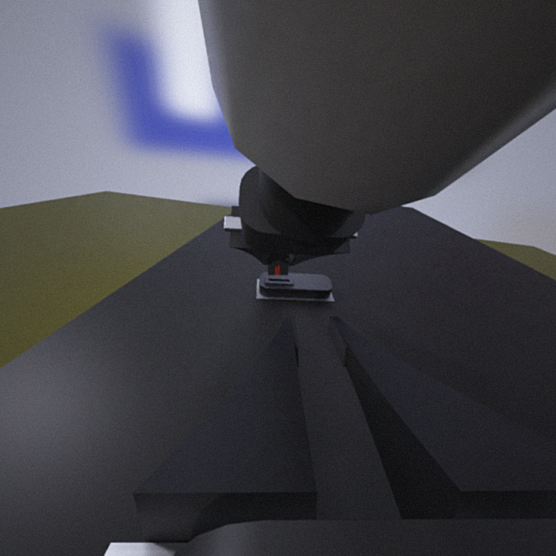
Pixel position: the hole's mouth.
(279, 280)
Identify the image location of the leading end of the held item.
(277, 275)
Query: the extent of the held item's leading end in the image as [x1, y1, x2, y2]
[267, 274, 287, 275]
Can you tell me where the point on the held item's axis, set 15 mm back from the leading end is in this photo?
(278, 264)
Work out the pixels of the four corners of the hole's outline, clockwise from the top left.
(268, 278), (289, 279), (289, 281), (268, 280)
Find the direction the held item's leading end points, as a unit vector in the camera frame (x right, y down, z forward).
[-0.04, 0.83, 0.56]
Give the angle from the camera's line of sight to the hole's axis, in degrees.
52.9
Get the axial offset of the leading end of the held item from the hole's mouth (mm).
7
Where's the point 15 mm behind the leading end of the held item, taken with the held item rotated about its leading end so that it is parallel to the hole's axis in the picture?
(279, 264)
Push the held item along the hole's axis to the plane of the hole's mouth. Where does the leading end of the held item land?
(277, 279)
